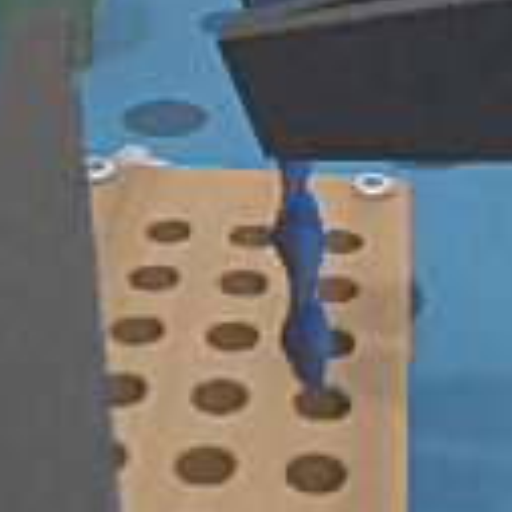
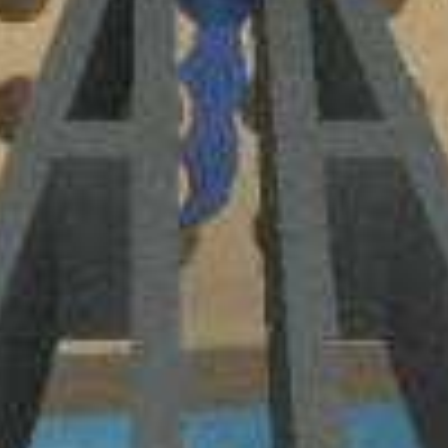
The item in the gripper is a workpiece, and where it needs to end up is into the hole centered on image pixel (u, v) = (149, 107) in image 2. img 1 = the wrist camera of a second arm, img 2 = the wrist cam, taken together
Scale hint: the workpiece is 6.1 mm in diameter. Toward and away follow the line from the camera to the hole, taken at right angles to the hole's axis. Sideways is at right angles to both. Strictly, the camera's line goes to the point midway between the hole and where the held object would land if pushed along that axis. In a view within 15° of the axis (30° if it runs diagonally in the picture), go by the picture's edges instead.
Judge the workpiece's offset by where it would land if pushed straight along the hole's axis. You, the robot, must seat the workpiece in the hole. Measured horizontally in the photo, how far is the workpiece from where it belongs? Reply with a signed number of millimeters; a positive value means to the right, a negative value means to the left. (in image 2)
+8 mm
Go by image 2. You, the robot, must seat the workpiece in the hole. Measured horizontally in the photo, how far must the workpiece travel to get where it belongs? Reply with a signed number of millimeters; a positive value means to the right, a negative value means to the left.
-8 mm
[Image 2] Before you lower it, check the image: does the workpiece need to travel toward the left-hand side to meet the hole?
Yes
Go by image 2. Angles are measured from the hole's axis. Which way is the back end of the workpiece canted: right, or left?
It's canted left.
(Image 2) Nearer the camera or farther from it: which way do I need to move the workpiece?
Farther from it.
